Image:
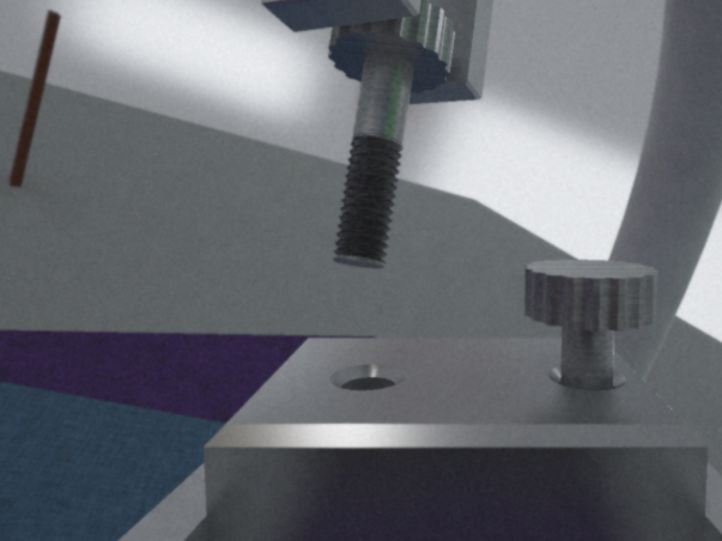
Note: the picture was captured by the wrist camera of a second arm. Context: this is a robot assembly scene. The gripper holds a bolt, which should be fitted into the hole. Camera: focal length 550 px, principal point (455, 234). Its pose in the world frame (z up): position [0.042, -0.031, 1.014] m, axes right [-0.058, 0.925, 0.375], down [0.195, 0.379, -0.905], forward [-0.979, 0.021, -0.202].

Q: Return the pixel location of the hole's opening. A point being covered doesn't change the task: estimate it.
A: (368, 376)
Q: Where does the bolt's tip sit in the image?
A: (358, 264)
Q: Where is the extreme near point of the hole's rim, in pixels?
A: (368, 386)
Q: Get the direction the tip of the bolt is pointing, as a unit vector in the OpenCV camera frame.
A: [-0.12, 0.97, -0.19]
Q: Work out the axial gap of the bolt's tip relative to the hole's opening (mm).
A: 17.4 mm
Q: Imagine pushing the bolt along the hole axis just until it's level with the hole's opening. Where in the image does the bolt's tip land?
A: (360, 379)
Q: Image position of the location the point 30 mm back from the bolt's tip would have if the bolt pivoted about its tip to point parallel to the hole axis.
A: (355, 54)
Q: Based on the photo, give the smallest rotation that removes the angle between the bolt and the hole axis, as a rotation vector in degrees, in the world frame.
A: [6, 15, 7]
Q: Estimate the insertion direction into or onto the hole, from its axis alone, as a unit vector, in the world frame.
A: [0.11, 0.38, -0.92]
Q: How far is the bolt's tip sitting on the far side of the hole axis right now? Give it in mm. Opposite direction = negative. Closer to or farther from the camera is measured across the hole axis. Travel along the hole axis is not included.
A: -1.1
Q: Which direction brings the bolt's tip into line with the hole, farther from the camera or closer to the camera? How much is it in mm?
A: Farther, 1.1 mm
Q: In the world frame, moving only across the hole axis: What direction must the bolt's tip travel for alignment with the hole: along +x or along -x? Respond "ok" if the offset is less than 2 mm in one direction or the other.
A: ok
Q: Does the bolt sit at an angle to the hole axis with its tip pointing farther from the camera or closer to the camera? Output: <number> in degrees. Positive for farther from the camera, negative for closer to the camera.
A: -14.9
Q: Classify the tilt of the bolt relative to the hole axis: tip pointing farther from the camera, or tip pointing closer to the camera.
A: Closer
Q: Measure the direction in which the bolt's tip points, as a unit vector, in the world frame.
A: [0.38, 0.26, -0.89]
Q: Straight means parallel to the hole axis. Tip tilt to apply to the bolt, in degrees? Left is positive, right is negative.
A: -9.4°
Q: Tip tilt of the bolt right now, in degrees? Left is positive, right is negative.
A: +9.4°
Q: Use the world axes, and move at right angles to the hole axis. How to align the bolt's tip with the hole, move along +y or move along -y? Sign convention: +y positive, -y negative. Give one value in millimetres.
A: 0.8
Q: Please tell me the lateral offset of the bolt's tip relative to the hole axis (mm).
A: 1.6 mm
